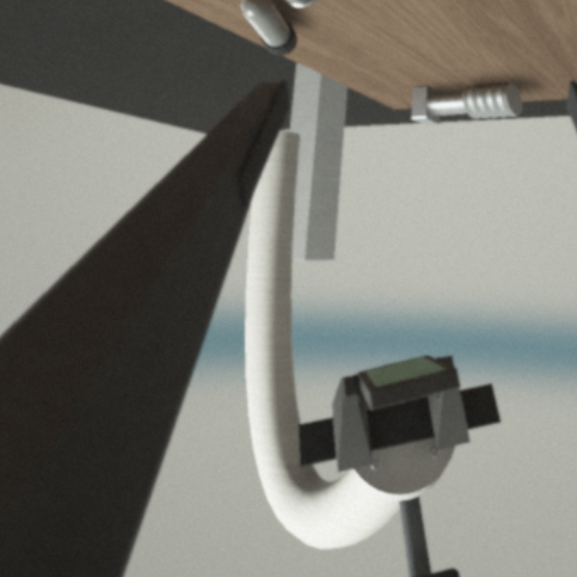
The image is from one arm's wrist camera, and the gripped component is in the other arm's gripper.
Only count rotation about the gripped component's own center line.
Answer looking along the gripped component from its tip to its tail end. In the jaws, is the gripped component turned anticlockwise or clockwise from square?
Anticlockwise
